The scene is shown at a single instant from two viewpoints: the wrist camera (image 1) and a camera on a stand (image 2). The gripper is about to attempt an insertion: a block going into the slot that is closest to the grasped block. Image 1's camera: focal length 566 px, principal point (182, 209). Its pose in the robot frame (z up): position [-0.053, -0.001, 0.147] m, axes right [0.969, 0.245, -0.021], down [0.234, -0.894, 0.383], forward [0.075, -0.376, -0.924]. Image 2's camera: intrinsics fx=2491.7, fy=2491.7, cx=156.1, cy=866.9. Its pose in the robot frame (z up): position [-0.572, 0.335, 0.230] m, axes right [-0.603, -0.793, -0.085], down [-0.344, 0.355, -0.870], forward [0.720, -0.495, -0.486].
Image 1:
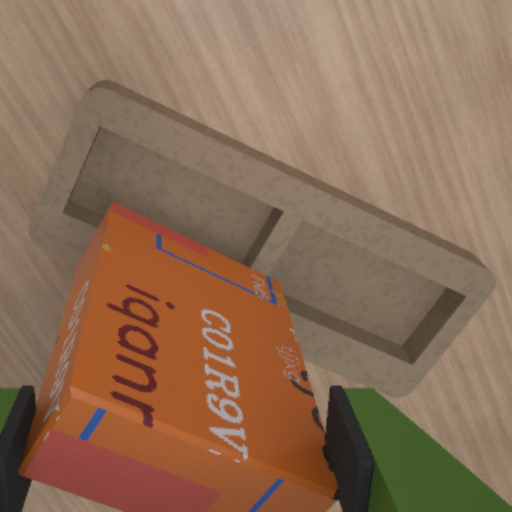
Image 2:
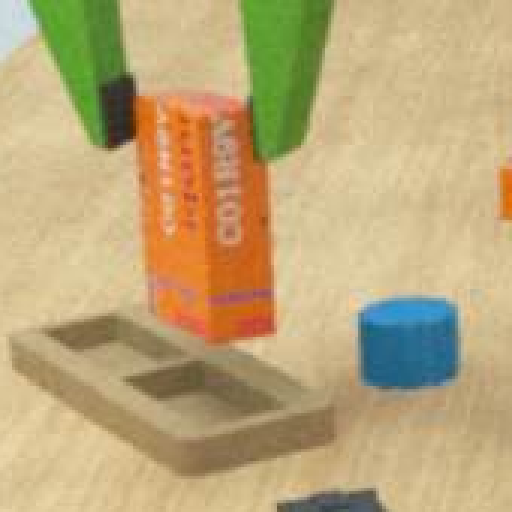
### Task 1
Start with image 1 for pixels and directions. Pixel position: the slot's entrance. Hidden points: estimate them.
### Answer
(172, 212)
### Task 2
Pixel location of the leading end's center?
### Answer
(179, 272)
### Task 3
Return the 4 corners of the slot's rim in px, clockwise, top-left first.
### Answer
(99, 126), (283, 211), (237, 289), (62, 212)
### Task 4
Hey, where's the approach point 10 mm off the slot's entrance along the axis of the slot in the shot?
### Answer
(171, 228)
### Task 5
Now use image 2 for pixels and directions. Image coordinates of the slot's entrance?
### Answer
(202, 392)
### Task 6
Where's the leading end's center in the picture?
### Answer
(210, 324)
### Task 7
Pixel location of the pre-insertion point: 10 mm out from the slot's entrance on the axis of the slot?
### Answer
(199, 356)
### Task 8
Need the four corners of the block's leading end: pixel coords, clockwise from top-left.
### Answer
(152, 314), (208, 305), (272, 335), (213, 345)
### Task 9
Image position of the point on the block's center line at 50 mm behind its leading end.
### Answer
(199, 136)
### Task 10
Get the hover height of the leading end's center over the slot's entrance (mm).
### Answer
16.0 mm
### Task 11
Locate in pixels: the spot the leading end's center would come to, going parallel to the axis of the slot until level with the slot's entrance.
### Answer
(215, 381)
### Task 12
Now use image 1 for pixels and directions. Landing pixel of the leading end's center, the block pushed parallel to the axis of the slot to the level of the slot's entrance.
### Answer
(181, 243)
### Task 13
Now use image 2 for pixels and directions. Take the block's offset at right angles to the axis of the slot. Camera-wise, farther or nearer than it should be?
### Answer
Farther
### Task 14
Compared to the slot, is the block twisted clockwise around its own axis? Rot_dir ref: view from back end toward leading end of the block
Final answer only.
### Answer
yes
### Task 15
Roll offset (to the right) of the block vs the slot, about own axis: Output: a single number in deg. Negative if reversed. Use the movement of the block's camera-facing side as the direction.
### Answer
-4
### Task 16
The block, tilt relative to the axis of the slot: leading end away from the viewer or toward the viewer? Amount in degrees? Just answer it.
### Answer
toward, 4 degrees
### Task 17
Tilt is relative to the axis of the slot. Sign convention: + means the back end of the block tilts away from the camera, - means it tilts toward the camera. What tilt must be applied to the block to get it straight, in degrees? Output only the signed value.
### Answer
-4
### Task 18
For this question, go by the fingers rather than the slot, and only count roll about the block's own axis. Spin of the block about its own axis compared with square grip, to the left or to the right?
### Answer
left
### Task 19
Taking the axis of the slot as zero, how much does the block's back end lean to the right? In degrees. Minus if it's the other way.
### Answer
1
